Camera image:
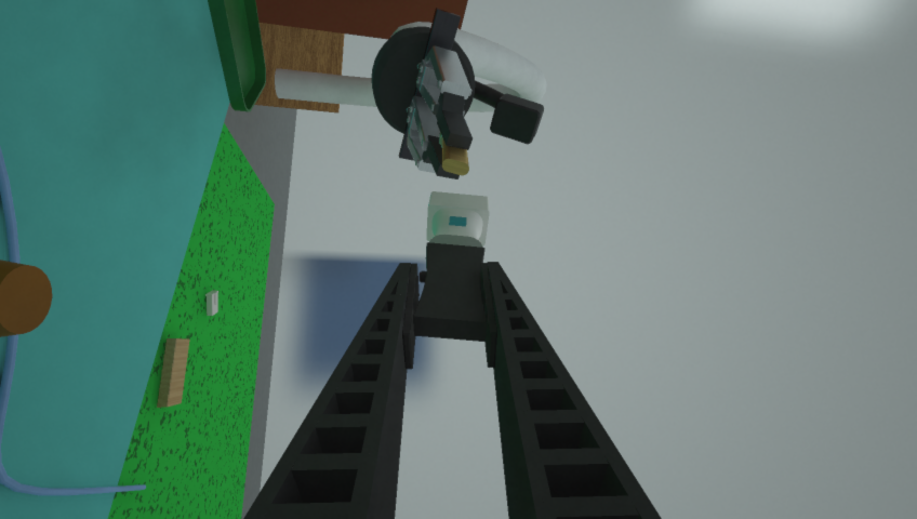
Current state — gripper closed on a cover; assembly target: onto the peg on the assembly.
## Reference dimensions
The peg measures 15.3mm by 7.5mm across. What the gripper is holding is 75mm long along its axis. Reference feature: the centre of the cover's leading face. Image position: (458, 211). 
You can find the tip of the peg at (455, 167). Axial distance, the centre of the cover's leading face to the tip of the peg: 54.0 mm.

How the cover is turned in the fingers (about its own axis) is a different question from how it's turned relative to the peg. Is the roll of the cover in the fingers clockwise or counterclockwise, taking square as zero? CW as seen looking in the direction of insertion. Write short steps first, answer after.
Across its leading end, its midline runs from (430, 208) to (486, 214)
Square in the fingers, that would run from (430, 210) to (486, 212)
So it's rolled about 5° clockwise
So: clockwise
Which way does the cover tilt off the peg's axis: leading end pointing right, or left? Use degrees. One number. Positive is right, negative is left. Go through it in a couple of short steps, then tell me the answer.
Leading end at (458, 211)
50 mm back along its center line: (453, 278)
If it were straight, that would be at (461, 277)
The difference has a component of 8.2 px left
At about 2.95 px/mm, that's 8.2 / 2.95 = 2.8 mm
Its tail end leans asin(2.8 / 50) = 3° that way, so its leading end points right
So: 3
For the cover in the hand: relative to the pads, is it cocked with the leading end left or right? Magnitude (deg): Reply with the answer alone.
right, 3°
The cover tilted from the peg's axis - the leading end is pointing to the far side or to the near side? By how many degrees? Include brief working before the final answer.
If it were straight, the cover would be seen about 26° from end-on
It's seen about 27° from end-on
Its tail end leans 27 - 26 = 1° to the far side, so its leading end points to the near side
So: near side, 1°
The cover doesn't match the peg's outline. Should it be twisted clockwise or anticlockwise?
clockwise
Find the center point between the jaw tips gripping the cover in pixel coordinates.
(449, 278)
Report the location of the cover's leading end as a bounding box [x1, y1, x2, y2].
[429, 190, 489, 230]
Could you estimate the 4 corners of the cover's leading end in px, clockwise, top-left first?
(430, 190), (489, 196), (484, 230), (429, 226)
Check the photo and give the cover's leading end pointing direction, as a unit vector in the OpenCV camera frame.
[0.03, -0.55, 0.83]
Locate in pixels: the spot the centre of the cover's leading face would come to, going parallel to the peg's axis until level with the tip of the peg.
(456, 167)
